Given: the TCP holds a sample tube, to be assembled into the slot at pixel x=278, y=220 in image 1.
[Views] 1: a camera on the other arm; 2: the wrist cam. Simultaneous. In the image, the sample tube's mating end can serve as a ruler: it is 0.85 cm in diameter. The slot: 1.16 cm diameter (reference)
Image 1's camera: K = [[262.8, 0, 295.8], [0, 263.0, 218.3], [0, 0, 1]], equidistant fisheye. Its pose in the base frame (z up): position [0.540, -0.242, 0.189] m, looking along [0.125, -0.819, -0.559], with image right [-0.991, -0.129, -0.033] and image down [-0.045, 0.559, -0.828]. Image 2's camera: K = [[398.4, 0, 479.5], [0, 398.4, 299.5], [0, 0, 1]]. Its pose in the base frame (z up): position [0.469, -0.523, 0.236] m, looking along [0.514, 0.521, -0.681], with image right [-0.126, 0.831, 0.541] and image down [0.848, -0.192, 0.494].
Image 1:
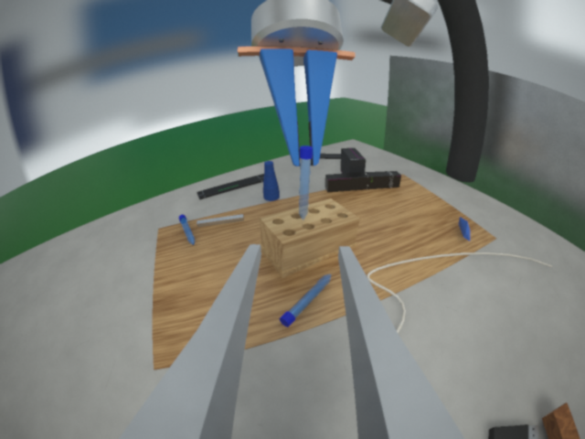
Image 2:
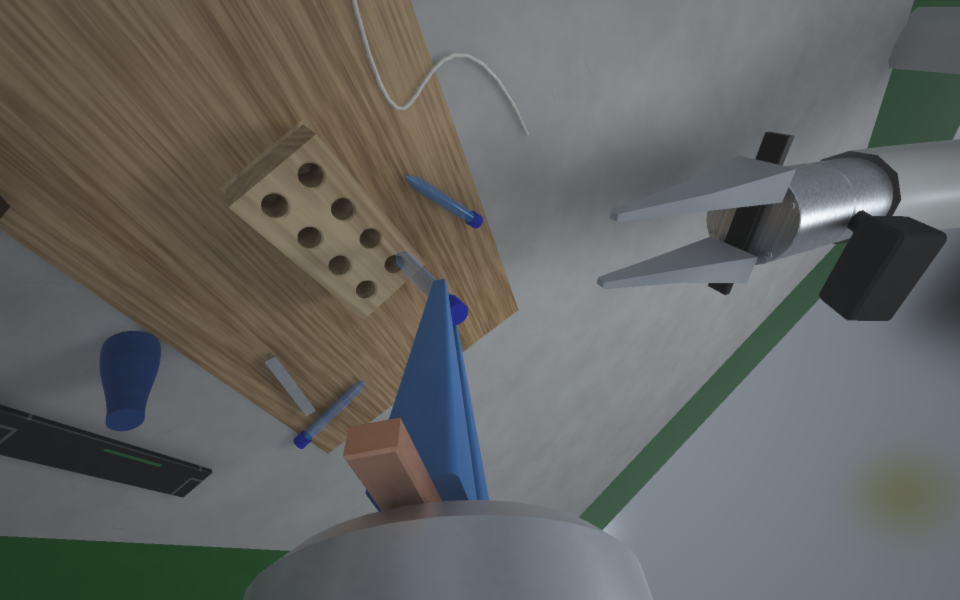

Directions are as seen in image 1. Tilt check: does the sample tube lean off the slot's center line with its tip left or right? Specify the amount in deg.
0°
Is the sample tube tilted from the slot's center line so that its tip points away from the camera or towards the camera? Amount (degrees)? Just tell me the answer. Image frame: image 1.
0°
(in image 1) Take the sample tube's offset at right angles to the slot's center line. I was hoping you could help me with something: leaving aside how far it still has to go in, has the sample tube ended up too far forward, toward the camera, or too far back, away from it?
forward
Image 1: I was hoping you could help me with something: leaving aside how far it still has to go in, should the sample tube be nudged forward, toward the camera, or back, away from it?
back
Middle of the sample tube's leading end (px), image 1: (302, 219)
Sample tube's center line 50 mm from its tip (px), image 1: (305, 168)
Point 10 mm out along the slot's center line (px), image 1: (278, 212)
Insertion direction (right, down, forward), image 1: [-0.03, 0.85, 0.53]
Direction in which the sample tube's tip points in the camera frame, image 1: [-0.03, 0.85, 0.53]
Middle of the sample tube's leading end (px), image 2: (398, 254)
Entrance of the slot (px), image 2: (366, 290)
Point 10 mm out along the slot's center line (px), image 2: (371, 297)
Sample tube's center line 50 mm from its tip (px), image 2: (438, 294)
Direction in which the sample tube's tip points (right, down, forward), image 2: [-0.51, -0.45, 0.73]
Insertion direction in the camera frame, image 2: [-0.51, -0.45, 0.73]
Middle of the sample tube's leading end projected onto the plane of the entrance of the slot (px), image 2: (389, 245)
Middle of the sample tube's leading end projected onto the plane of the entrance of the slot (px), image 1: (302, 231)
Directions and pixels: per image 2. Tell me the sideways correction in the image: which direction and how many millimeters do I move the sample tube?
Left, 17.4 mm
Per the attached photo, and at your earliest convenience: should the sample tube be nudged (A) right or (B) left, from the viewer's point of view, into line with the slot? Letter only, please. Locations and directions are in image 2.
B
